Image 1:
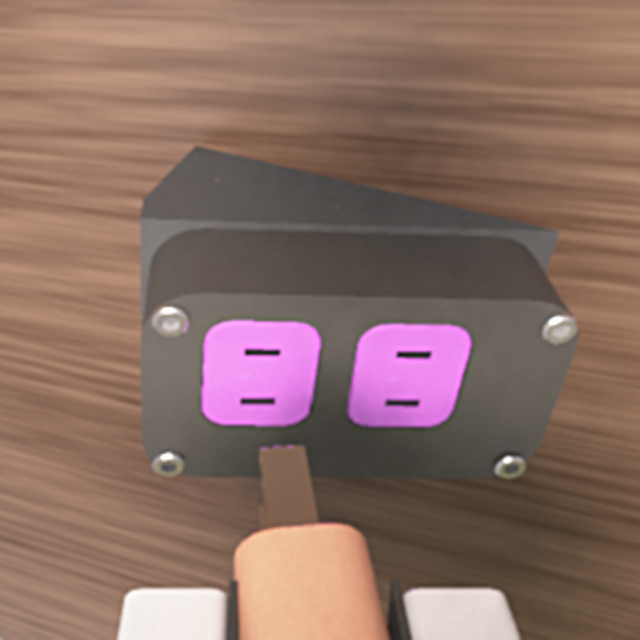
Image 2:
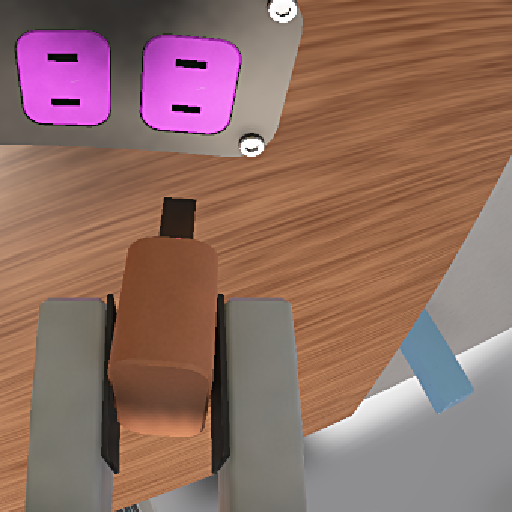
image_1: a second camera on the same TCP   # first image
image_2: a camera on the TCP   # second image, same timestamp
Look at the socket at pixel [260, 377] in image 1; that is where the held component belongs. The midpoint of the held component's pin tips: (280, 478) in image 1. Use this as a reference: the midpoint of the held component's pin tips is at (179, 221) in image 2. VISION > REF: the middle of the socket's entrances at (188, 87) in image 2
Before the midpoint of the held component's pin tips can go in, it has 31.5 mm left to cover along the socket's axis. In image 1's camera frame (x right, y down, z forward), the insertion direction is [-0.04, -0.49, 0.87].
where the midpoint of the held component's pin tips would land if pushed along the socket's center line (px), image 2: (182, 128)
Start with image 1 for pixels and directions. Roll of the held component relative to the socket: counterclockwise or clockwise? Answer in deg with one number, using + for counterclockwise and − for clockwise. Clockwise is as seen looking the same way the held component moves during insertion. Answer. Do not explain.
3.7
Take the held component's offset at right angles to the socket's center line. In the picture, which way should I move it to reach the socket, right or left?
left
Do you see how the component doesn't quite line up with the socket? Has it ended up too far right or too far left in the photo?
It's ended up too far right.
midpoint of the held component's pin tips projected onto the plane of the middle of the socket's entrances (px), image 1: (266, 328)
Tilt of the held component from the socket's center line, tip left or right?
left
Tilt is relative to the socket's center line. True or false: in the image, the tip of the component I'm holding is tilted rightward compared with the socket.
False
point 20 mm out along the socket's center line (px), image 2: (187, 140)
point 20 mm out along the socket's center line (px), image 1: (266, 466)
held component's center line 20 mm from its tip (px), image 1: (301, 621)
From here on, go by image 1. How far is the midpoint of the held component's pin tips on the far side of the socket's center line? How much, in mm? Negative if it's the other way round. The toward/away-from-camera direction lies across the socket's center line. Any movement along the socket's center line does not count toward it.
-12
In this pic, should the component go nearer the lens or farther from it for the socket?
Farther
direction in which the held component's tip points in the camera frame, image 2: [0.09, -0.85, 0.52]
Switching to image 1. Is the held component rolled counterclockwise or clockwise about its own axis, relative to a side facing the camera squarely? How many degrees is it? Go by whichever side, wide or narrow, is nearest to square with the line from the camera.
clockwise, 6.7°
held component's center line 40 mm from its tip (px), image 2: (160, 402)
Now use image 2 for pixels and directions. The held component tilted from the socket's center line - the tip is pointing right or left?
right
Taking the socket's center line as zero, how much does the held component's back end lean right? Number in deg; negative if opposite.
-2.8
